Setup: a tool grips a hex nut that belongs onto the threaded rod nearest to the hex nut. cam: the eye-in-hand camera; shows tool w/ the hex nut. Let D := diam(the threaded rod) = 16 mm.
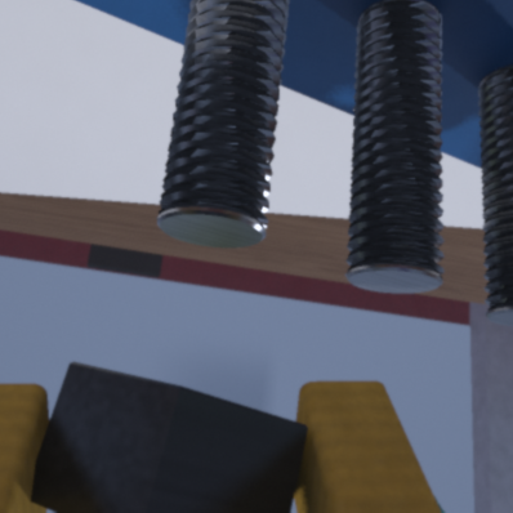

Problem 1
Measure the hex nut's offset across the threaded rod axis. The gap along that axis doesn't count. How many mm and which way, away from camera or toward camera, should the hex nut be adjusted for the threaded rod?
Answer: 9.0 mm away from the camera.
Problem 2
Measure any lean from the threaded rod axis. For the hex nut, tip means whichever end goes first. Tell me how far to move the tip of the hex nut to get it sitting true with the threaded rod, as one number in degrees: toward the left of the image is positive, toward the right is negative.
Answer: 9°
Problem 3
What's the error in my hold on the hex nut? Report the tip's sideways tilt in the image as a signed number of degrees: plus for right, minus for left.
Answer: 9°
